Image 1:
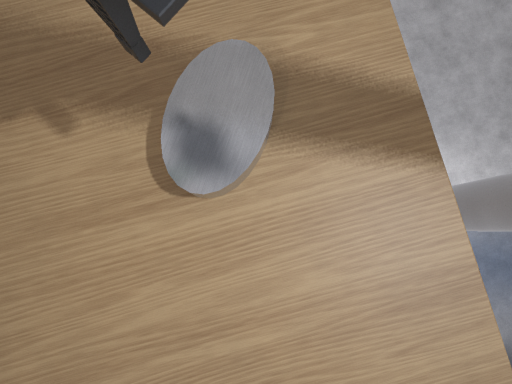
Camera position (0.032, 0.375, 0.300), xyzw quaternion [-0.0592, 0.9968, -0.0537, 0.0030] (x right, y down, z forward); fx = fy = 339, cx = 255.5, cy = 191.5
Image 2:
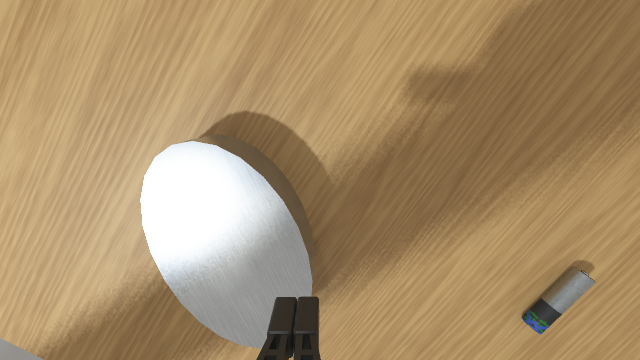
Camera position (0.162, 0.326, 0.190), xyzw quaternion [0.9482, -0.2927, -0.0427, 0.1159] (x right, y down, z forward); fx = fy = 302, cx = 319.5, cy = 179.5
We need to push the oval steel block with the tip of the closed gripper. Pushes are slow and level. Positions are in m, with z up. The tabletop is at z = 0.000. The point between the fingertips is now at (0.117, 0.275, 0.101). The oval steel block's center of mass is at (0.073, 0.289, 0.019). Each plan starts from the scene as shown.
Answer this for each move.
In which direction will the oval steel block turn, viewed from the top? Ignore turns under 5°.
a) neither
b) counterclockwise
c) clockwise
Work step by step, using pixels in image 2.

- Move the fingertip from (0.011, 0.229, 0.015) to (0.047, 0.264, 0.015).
Center of mass: (238, 239)
Path: (224, 348) to (232, 285)
Looking along the push, its line passes 0.001 m left of the center of mass.
That leaves almost no lever to turn it.
Answer: a

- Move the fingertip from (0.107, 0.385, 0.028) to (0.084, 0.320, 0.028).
Center of mass: (238, 239)
Path: (168, 68) to (215, 195)
The line of the push goes through the center of mass.
That leaves almost no lever to turn it.
Answer: a

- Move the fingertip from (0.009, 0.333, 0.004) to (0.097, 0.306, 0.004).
Center of mass: (238, 239)
Path: (127, 229) to (257, 189)
Looking along the push, its line passes 0.024 m left of the center of mass.
Pushing on the left turns it clockwise.
Answer: c

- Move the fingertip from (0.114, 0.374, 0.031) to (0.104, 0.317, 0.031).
Center of mass: (238, 239)
Path: (192, 79) to (245, 181)
Looking along the push, its line passes 0.025 m left of the center of mass.
Pushing on the left turns it clockwise.
Answer: c

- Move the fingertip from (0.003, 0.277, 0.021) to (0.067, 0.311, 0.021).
Center of mass: (238, 239)
Path: (164, 311) to (207, 218)
Looking along the push, its line passes 0.022 m left of the center of mass.
Pushing on the left turns it clockwise.
Answer: c

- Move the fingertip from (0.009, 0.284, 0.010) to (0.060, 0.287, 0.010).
Center of mass: (238, 239)
Path: (172, 287) to (228, 246)
Looking along the push, its line passes 0.001 m right of the center of mass.
That leaves almost no lever to turn it.
Answer: a

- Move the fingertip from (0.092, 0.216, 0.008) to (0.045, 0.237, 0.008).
Center of mass: (238, 239)
Path: (329, 299) to (256, 309)
Looking along the push, its line passes 0.058 m left of the center of mass.
Pushing on the left turns it clockwise.
Answer: c

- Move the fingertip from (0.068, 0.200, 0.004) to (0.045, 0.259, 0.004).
Center of mass: (238, 239)
Path: (314, 328) to (239, 283)
Looking along the push, its line passes 0.036 m left of the center of mass.
Pushing on the left turns it clockwise.
Answer: c
